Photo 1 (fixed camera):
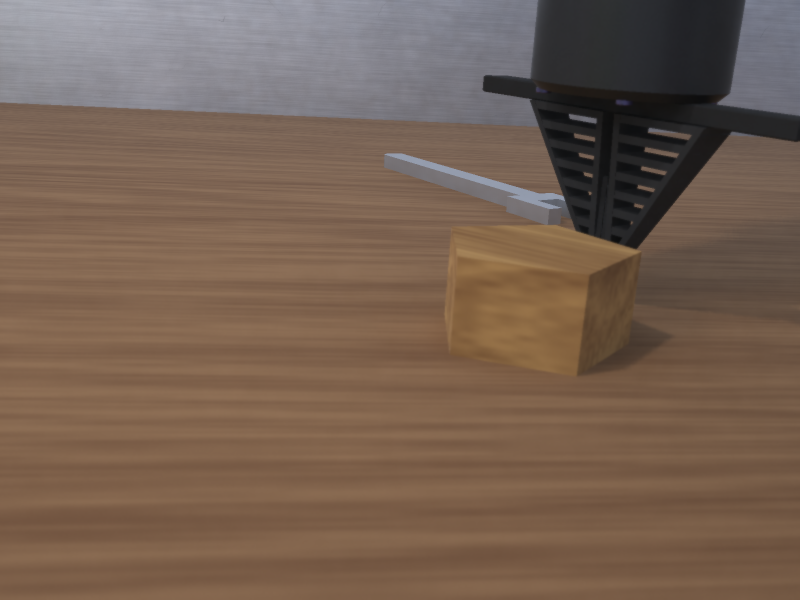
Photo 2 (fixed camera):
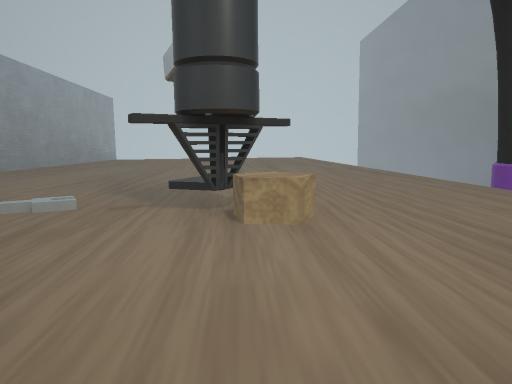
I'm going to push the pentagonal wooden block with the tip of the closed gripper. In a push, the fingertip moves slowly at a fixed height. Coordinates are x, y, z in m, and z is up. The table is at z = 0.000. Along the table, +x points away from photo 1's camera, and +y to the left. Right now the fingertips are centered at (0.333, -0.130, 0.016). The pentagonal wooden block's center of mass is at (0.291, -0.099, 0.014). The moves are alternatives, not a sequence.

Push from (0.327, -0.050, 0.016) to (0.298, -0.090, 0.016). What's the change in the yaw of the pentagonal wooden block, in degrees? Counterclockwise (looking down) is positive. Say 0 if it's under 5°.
0

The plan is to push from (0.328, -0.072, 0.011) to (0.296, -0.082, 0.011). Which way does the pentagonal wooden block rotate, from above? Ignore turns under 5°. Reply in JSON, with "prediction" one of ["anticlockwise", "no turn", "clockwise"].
{"prediction": "anticlockwise"}

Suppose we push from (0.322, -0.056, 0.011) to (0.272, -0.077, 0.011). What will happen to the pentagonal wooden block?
It slides, and turns counterclockwise by about 20° (seen from above).
